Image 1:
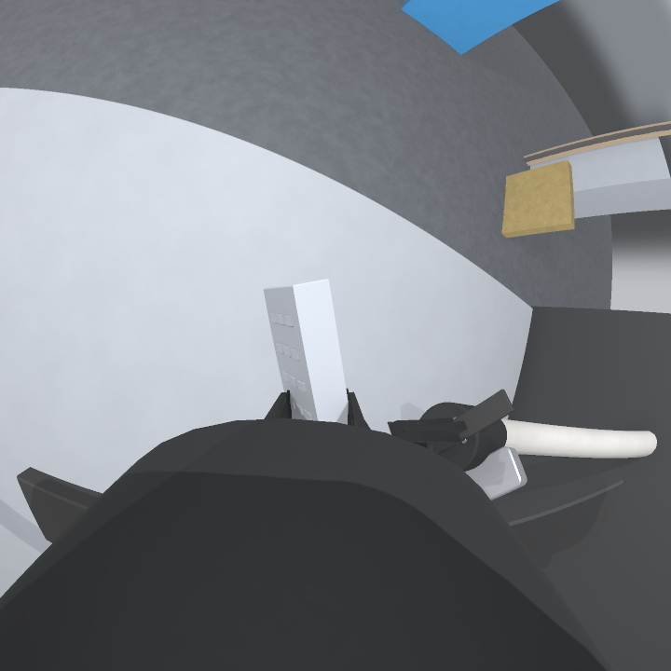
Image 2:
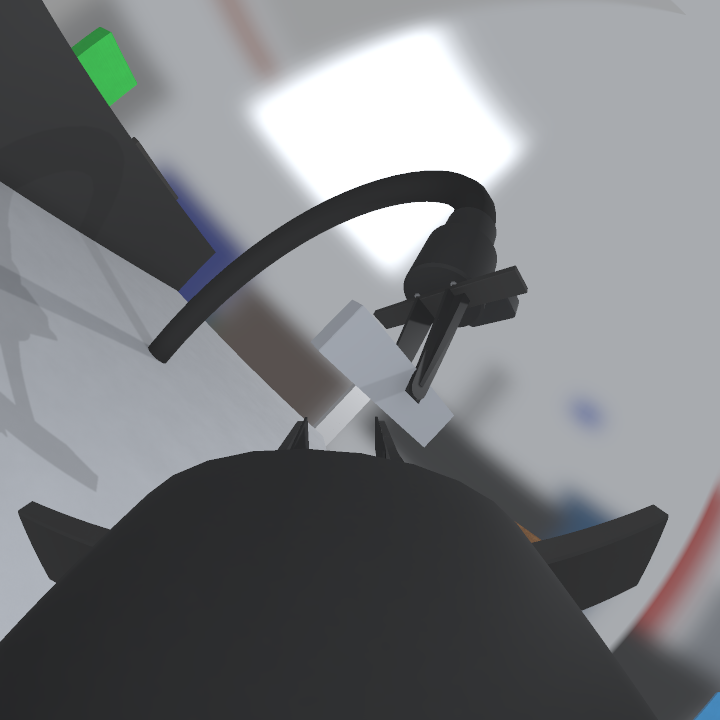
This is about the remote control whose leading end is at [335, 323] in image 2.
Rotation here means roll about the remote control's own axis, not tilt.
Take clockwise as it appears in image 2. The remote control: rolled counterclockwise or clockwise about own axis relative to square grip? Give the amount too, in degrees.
Clockwise, 30.1°
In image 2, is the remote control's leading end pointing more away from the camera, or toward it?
Toward
